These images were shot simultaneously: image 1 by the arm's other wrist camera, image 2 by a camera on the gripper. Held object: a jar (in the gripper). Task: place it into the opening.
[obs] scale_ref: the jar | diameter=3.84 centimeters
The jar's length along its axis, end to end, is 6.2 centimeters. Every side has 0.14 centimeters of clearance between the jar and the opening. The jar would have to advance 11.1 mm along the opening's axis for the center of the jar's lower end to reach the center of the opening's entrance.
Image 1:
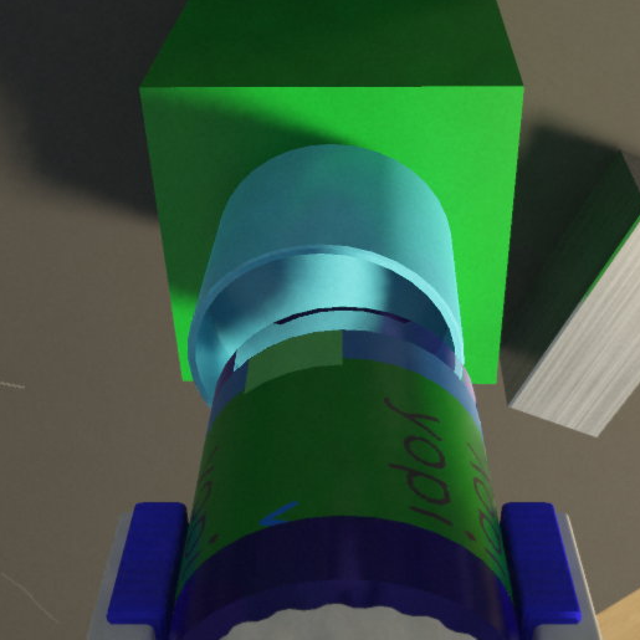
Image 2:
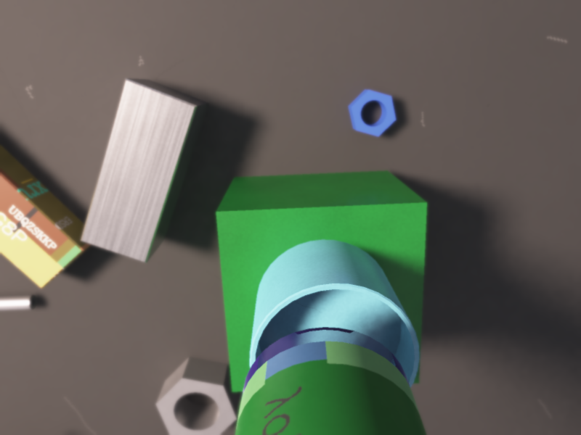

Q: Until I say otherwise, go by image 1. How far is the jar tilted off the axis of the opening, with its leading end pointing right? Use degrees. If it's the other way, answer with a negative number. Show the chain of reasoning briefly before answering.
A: Leading end at [344, 406]
30 mm back along its center line: [344, 567]
If it were straight, that would be at [335, 573]
The difference has a component of 8.3 px right
At about 8.26 px/mm, that's 8.3 / 8.26 = 1.0 mm
Its tail end leans asin(1.0 / 30) = 2° that way, so its leading end points left
So: -2

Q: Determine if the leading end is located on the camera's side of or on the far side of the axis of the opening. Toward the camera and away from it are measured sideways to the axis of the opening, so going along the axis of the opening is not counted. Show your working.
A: Image 1: leading end at [344, 406], opening at [325, 363]
Image 2: leading end at [325, 393], opening at [334, 362]
Let g be the gap along the axis, d the offset away from image 1's camera, and s the offset to the right in image 1
s ≈ 3.4 mm
In image 1 it looks 6.2 mm out along the axis: 0.64 g + 0.77 d - 0.01 s = 6.2
In image 2 it looks 6.5 mm out along the axis: 0.56 g - 0.81 d - 0.18 s = 6.5
Solving: g = 11.1 mm, d = -1.1 mm
So: Camera's side

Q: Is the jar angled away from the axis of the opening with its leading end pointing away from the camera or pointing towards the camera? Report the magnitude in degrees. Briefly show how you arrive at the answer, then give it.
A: Leading end at [344, 406]
30 mm back along its center line: [344, 567]
If it were straight, that would be at [335, 573]
The difference has a component of 6.1 px towards the camera
At about 5.4 px/mm, that's 6.1 / 5.4 = 1.1 mm
Its tail end leans asin(1.1 / 30) = 2° that way, so its leading end points away from the camera
So: Away, 2°

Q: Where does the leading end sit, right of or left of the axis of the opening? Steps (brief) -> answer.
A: Leading end at [344, 406], opening at [325, 363]
Gap along the axis ≈ 11.1 mm
Pushed straight in, it lands at [346, 359]
Its miss has a component of 21.4 px right
Scale that way ≈ 6.31 px/mm
Offset = 21.4 / 6.31 = 3.4 mm
So: Right
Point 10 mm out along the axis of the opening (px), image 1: [321, 405]
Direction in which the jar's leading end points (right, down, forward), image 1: [0.00, -0.52, 0.85]
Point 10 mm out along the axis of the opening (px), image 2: [339, 386]
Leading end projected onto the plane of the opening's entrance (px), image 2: [321, 365]
